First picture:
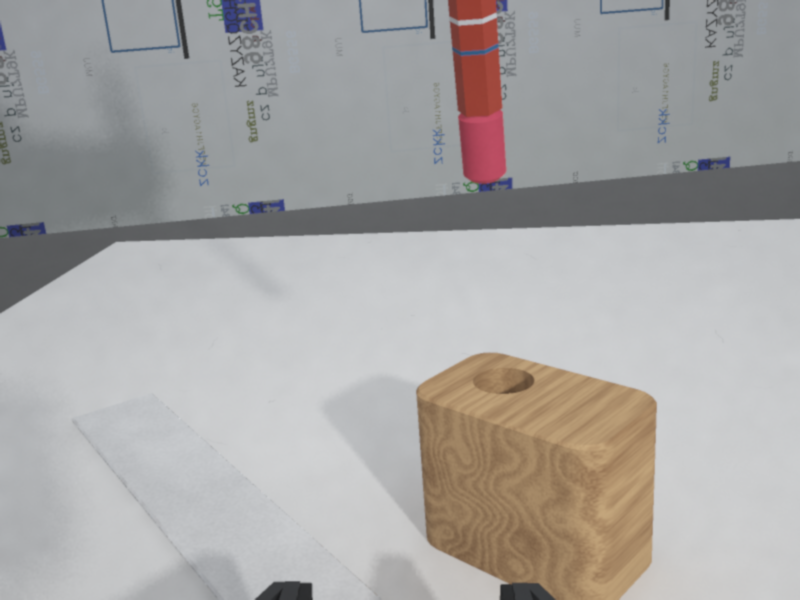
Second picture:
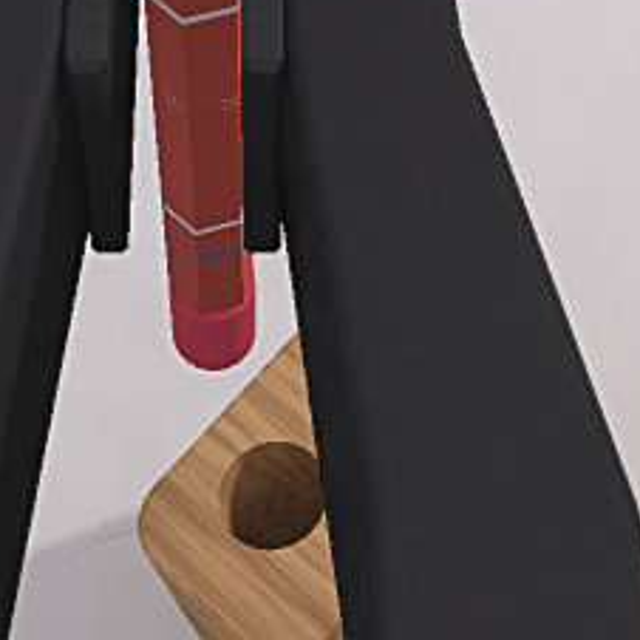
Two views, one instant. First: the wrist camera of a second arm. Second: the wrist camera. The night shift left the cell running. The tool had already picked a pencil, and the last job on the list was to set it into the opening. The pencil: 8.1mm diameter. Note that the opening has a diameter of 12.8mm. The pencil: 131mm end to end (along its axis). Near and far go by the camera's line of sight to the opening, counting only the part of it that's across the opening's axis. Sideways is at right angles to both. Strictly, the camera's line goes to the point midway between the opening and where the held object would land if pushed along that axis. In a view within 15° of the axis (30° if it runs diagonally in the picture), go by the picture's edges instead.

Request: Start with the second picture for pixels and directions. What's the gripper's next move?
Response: Swing the pencil's top 9.2 degrees to the left and 8.0 degrees further from the camera, pivoting on its lower end. Move the pencil 1.8 mm to the left and 3.7 mm further from the camera. Then guide it straight in.
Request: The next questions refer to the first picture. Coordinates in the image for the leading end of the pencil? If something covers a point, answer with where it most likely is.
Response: x=485, y=176
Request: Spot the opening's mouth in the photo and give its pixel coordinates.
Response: x=503, y=380
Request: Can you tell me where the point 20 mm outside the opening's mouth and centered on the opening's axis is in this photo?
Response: x=500, y=289
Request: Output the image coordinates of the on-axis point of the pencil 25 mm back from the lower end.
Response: x=474, y=43
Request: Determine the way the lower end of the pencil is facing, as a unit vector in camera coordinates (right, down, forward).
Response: [0.12, 0.85, 0.52]
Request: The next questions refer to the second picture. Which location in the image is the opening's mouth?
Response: x=273, y=494
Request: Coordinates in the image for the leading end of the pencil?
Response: x=214, y=335
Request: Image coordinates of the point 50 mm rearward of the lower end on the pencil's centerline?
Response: x=201, y=65
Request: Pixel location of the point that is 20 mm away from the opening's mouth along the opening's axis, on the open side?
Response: x=235, y=418
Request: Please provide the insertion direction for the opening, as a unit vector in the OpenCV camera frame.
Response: [0.20, 0.65, 0.73]
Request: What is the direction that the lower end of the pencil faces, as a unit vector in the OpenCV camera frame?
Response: [0.00, 0.62, 0.79]
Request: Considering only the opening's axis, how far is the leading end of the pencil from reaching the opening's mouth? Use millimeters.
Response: 43.8 mm
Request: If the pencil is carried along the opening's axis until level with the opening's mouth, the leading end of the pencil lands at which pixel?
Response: x=300, y=514
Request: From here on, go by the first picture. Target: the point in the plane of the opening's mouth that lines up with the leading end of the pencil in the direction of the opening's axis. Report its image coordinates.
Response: x=493, y=387
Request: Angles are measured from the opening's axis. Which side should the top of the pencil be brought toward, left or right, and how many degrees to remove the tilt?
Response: Right, 1.9°
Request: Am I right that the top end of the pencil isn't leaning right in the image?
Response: Yes
